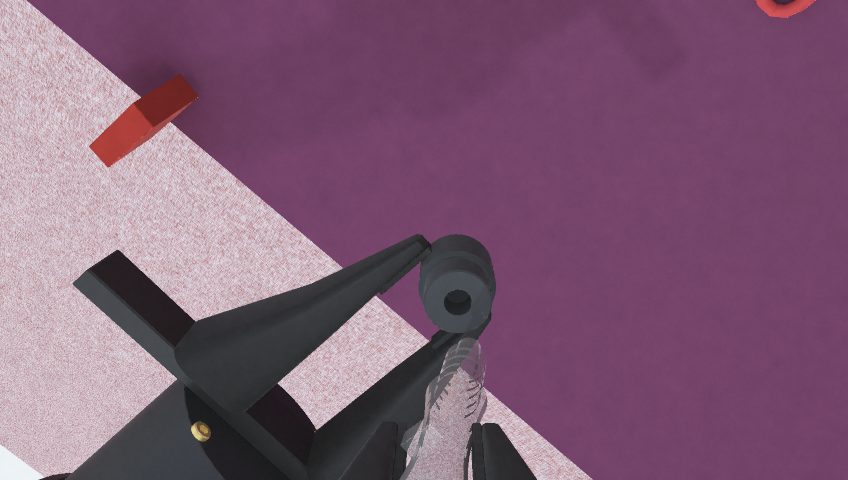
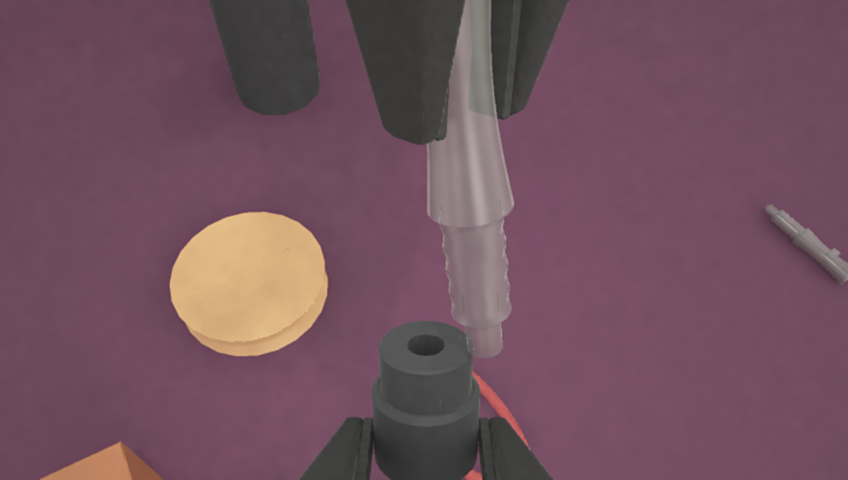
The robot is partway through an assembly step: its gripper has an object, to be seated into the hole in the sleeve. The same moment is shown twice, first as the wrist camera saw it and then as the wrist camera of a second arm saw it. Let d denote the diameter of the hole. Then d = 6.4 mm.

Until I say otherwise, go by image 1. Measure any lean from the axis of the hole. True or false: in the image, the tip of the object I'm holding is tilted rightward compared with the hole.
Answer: True
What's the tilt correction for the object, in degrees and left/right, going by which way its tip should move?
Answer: 8° left
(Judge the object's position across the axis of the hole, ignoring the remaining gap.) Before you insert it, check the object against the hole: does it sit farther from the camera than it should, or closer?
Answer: Farther
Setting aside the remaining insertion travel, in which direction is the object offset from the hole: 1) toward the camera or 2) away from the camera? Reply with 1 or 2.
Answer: 2
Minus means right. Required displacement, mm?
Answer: 1.9 mm
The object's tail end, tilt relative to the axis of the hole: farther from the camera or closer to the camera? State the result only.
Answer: closer
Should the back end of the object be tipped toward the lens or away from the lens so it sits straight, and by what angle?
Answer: Away from the lens, 3°
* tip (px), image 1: (469, 348)
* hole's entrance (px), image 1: (458, 302)
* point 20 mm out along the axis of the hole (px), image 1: (459, 340)
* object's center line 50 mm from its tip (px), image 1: (438, 471)
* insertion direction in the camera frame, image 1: [0.02, -0.32, 0.95]
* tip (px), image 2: (485, 347)
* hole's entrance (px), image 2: (425, 344)
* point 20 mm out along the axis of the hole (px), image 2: (425, 236)
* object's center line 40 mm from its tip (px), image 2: (459, 105)
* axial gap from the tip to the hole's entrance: 2.6 mm
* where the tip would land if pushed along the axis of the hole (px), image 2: (484, 361)
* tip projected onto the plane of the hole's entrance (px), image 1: (468, 343)
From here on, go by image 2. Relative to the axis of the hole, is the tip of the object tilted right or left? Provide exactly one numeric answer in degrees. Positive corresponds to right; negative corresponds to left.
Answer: +7
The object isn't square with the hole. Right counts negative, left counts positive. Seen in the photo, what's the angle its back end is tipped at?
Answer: 7°
